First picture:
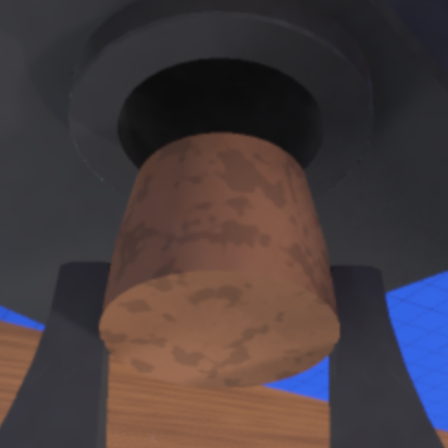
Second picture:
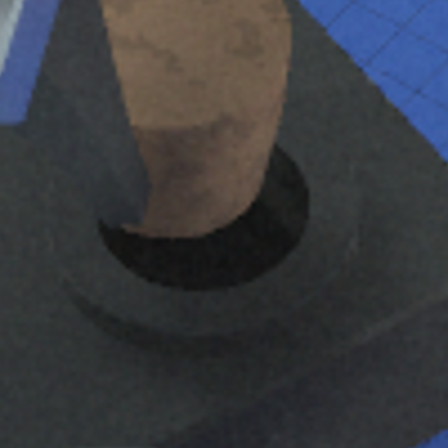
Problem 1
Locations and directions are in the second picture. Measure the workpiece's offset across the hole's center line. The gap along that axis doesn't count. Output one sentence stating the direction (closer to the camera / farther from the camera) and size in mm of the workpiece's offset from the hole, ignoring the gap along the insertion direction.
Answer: The workpiece is 1 mm farther from the camera.

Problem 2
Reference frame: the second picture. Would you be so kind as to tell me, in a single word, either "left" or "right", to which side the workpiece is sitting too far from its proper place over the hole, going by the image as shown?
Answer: left

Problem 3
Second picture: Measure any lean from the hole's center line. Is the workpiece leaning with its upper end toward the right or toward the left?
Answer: Its upper end is leaning toward the right.

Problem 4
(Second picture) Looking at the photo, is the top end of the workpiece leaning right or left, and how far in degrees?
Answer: Right, 3°

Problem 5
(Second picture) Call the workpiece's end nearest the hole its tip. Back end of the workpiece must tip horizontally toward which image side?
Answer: Left
